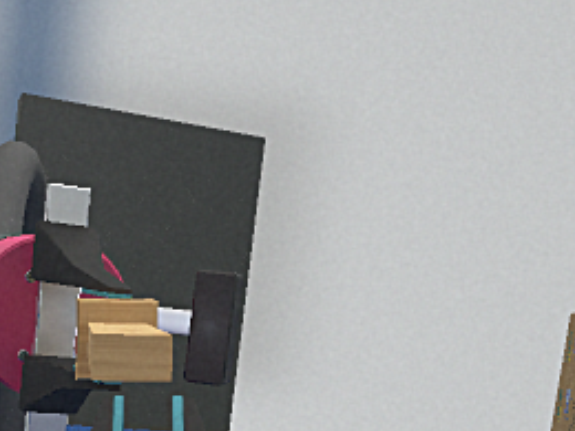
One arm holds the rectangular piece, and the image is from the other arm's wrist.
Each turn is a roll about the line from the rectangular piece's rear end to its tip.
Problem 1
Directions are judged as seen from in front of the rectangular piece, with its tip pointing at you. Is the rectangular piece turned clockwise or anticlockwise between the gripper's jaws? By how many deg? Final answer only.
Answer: 5° anticlockwise
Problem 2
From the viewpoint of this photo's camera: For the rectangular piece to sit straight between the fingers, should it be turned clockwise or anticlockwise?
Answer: clockwise
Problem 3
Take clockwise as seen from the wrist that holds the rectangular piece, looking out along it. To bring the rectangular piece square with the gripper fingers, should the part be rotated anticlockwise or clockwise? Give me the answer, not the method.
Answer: anticlockwise
